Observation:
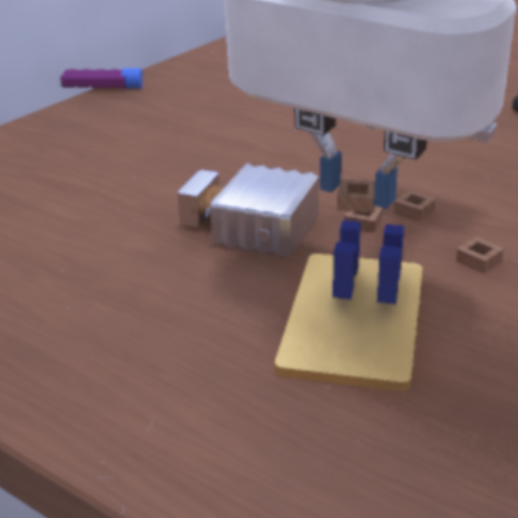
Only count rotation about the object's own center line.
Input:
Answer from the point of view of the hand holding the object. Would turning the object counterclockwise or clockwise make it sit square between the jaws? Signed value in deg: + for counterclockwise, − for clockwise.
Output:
-22
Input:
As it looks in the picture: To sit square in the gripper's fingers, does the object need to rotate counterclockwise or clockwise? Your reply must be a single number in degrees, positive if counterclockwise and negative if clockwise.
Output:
-22
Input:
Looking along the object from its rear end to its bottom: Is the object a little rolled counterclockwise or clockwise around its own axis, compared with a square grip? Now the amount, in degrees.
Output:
Counterclockwise, 22 deg
